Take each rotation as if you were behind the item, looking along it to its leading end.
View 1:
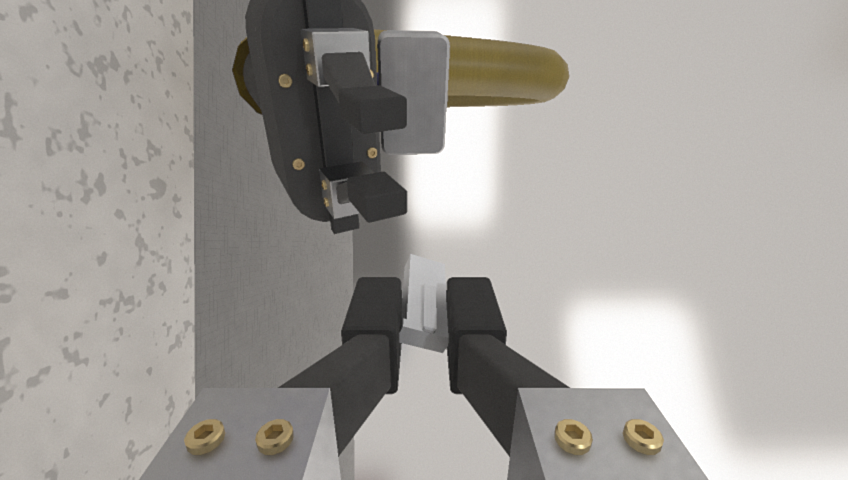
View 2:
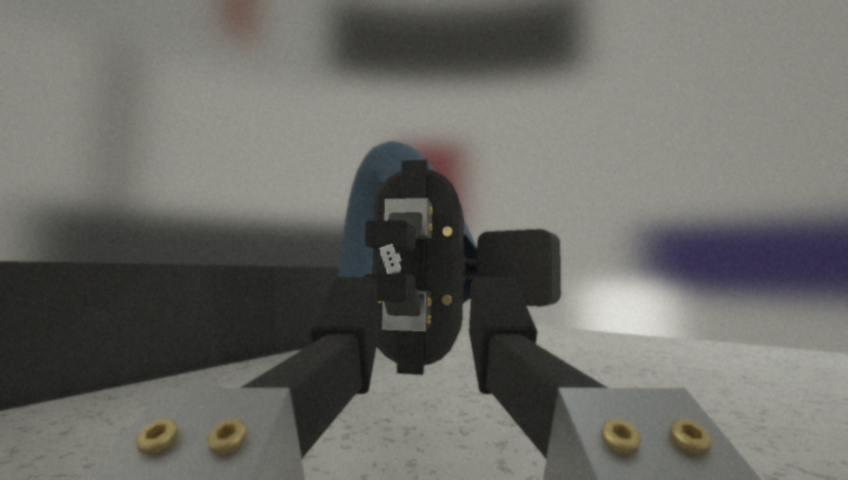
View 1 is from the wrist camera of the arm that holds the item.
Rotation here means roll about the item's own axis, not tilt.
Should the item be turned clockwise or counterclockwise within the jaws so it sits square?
Counterclockwise
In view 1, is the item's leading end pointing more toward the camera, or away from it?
Away
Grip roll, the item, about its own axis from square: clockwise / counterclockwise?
Clockwise
